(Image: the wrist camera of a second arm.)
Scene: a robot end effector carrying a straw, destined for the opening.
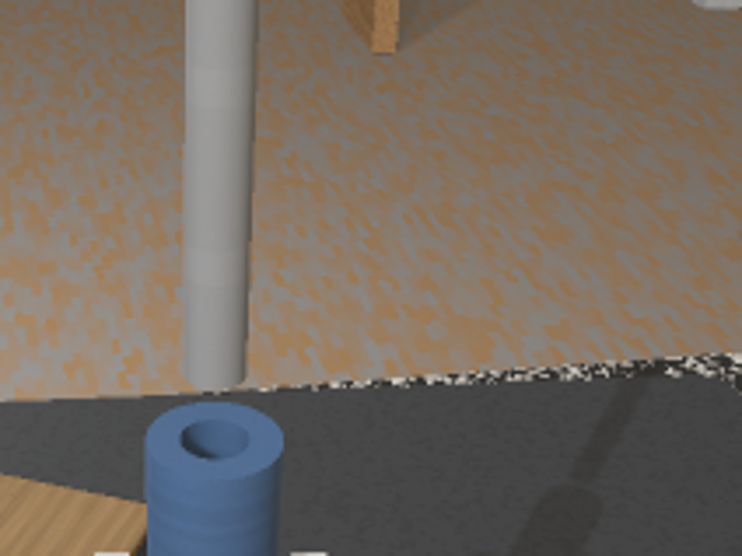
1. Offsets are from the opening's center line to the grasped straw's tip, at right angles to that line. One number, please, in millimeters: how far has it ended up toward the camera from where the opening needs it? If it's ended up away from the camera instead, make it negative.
-1.7 mm
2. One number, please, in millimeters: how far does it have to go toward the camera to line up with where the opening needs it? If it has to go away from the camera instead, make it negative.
+1.7 mm
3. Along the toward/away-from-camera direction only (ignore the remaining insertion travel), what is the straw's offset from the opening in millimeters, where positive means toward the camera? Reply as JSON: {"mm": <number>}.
{"mm": -1.7}
